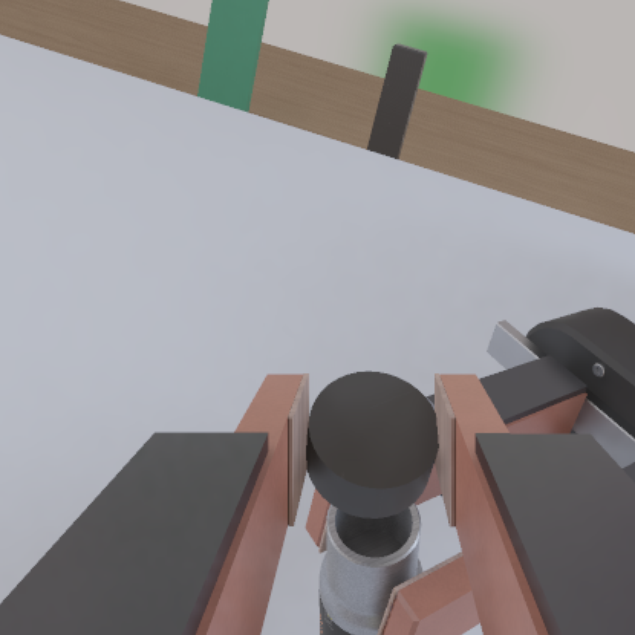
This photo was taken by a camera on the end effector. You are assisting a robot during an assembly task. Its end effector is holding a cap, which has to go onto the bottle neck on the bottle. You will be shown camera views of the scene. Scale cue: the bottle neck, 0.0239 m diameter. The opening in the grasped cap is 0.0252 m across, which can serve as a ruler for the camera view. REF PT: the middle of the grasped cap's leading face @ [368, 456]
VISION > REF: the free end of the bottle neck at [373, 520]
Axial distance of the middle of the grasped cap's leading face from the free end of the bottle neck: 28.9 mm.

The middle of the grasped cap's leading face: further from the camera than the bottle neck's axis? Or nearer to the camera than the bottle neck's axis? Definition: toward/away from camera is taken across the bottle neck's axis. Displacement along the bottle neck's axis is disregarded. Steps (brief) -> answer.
Leading end at [368, 456], bottle neck at [373, 520]
Gap along the axis ≈ 28.9 mm
Pushed straight on, it lands at [365, 535]
Its miss has a component of 15.3 px nearer to the camera
Scale that way ≈ 3.7 px/mm
Offset = 15.3 / 3.7 = 4.1 mm
Answer: Nearer

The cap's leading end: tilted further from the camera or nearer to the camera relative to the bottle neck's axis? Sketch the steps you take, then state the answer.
If it were straight, the cap would be seen about 39° from end-on
It's seen about 32° from end-on
Its tail end leans 39 - 32 = 7° nearer to the camera, so its leading end points further from the camera
Answer: Further

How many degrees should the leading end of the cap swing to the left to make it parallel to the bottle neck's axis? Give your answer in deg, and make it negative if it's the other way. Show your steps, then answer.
Leading end at [368, 456]
10 mm back along its center line: [373, 431]
If it were straight, that would be at [369, 426]
The difference has a component of 4.8 px to the right
At about 4.59 px/mm, that's 4.8 / 4.59 = 1.0 mm
Its tail end leans asin(1.0 / 10) = 6° that way, so its leading end points to the left
Answer: -6
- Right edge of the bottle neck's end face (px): [419, 522]
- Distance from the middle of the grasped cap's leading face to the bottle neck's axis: 4.5 mm
